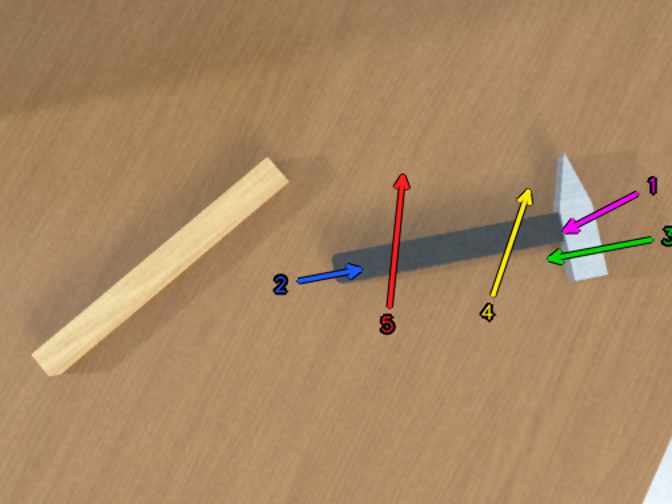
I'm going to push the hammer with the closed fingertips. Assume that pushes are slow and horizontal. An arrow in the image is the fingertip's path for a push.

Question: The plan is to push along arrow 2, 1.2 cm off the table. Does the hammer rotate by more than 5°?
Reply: No

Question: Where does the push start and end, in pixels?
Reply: From (299, 281) to (359, 269)
